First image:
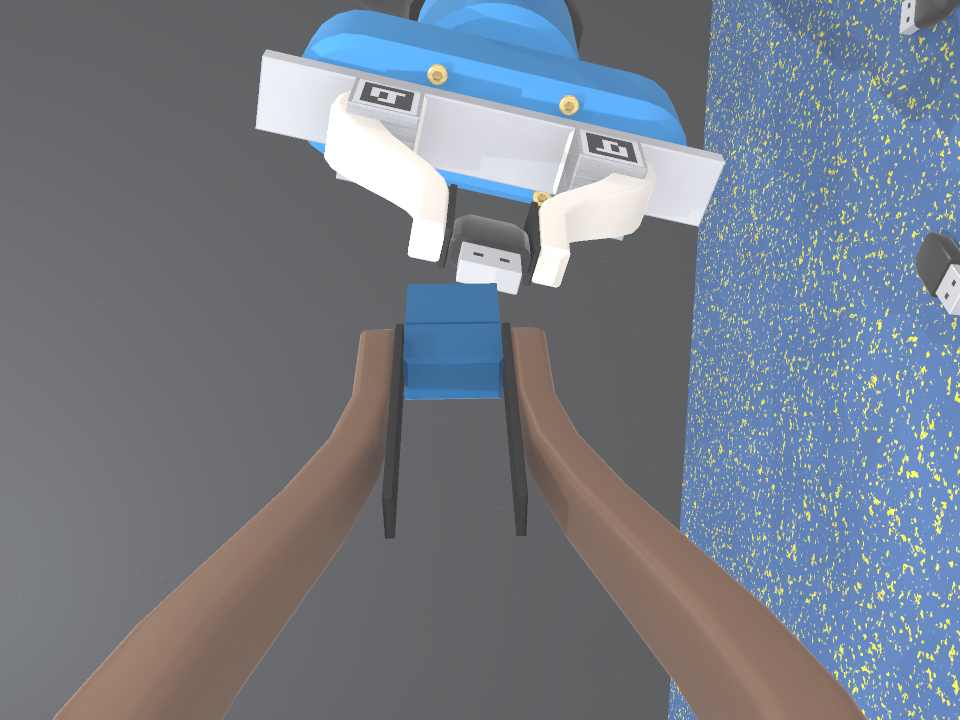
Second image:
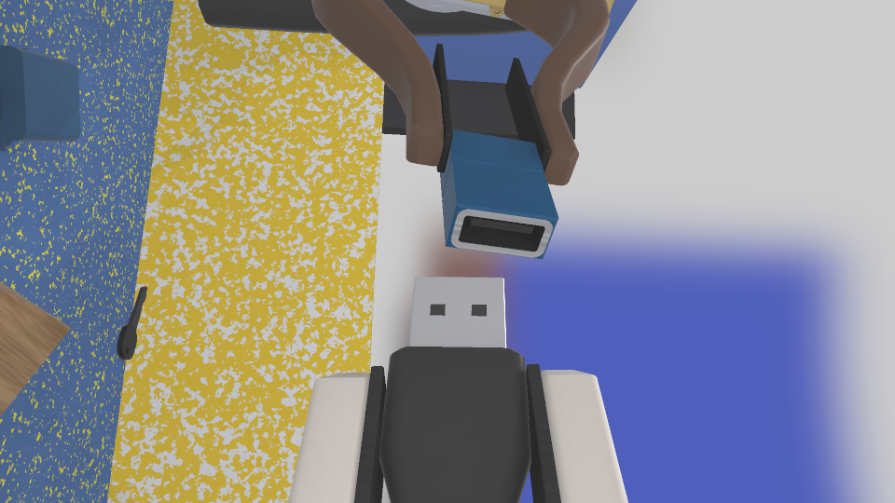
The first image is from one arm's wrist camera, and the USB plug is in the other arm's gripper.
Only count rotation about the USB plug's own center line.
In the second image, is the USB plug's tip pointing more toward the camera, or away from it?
away
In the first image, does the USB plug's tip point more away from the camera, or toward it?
toward
